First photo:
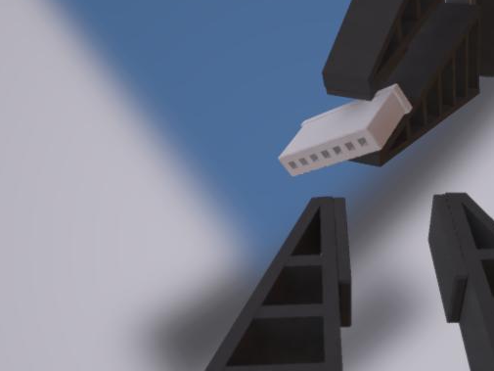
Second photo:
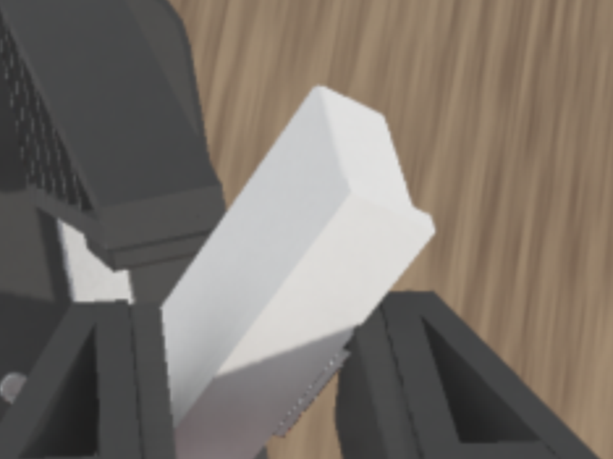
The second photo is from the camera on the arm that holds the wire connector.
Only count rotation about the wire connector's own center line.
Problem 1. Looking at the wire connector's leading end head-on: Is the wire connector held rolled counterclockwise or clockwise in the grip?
counterclockwise
